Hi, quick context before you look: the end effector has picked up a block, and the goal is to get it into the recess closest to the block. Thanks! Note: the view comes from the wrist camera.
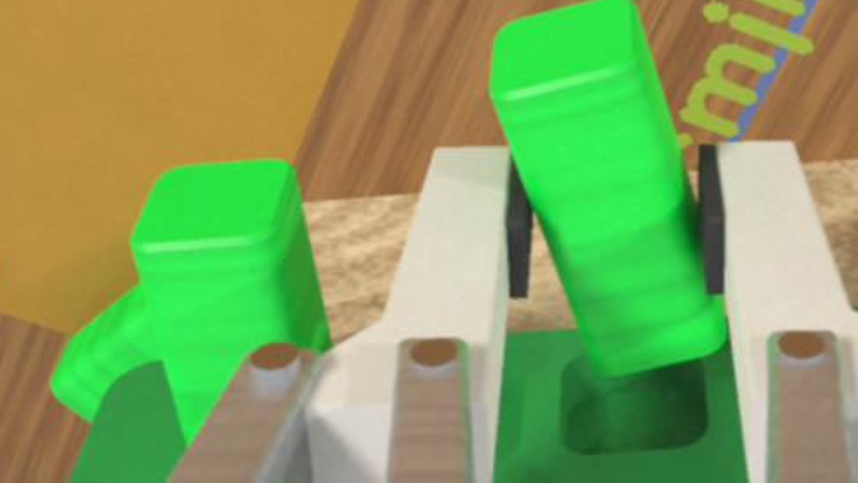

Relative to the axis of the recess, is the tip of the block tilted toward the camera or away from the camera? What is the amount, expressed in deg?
away, 1°

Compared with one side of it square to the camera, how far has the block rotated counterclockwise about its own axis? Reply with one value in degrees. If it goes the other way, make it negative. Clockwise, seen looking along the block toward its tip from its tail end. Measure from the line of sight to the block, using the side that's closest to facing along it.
-10

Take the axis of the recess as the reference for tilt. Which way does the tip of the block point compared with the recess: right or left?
Right

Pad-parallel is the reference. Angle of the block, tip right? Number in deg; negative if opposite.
15

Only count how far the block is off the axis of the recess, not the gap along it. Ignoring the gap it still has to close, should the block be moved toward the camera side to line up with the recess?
Yes

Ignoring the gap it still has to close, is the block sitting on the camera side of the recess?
No

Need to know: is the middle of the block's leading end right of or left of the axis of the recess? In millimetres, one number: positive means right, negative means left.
4

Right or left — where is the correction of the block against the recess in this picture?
Left

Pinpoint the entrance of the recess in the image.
(632, 398)

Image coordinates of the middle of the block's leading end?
(658, 322)

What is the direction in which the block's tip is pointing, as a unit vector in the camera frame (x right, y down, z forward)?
[0.26, 0.85, 0.46]

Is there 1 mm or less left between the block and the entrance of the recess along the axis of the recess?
no

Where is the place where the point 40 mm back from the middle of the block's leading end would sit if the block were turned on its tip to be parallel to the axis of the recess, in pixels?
(631, 49)

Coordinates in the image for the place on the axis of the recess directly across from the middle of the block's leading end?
(625, 336)

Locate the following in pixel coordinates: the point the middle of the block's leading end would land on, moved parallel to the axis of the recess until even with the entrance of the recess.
(664, 384)
